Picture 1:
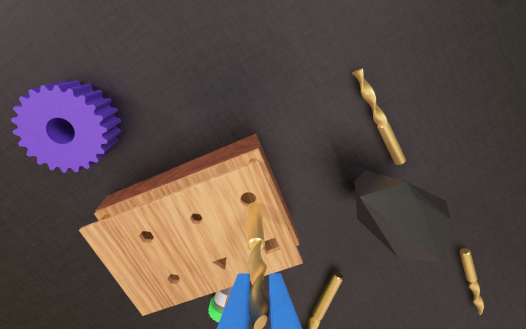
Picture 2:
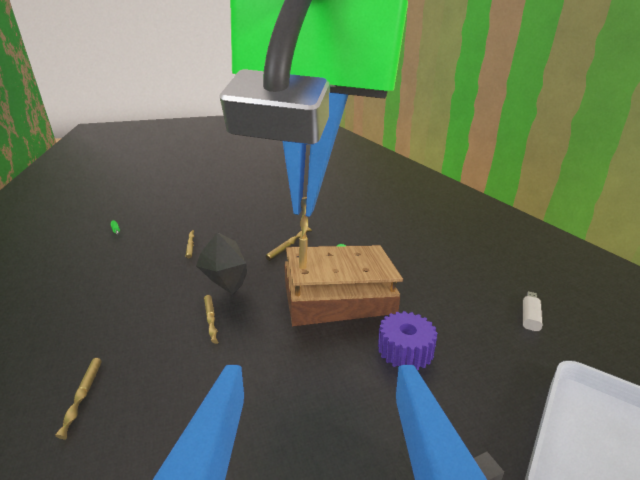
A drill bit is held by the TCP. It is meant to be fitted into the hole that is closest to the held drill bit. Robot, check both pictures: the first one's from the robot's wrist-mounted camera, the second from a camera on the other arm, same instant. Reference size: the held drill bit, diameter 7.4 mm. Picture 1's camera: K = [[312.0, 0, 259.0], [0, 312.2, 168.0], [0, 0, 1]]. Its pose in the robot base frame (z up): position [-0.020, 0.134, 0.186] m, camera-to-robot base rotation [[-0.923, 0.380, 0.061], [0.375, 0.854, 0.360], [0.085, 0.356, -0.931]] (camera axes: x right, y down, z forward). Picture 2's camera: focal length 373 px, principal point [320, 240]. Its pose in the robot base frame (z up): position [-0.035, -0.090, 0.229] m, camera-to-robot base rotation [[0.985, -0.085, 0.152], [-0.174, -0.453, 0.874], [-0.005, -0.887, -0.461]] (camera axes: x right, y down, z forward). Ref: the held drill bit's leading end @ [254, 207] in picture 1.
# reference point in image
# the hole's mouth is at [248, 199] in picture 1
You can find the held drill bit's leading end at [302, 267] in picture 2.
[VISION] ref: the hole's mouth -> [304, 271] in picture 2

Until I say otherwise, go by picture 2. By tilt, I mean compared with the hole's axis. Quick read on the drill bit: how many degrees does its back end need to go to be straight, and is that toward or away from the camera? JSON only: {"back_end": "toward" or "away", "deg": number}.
{"back_end": "toward", "deg": 2}
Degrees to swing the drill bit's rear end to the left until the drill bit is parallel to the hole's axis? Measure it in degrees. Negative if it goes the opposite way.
-1
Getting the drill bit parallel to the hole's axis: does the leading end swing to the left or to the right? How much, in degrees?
1 deg left
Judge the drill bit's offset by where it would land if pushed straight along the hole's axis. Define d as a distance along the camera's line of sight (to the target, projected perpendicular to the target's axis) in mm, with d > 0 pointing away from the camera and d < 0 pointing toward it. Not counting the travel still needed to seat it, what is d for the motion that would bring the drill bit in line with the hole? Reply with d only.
-4.5
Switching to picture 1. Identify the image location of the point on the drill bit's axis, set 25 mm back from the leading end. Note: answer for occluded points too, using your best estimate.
[255, 237]
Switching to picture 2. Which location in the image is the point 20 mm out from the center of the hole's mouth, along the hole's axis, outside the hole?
[305, 253]
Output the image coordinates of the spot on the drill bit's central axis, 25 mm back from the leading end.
[303, 243]
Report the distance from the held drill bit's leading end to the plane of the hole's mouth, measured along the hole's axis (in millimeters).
1.4
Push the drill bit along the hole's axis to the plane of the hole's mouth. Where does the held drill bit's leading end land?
[302, 269]
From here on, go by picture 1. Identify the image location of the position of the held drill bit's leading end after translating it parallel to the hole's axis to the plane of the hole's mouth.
[254, 206]
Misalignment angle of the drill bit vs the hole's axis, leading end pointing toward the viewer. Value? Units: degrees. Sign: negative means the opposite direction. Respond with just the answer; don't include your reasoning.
+1
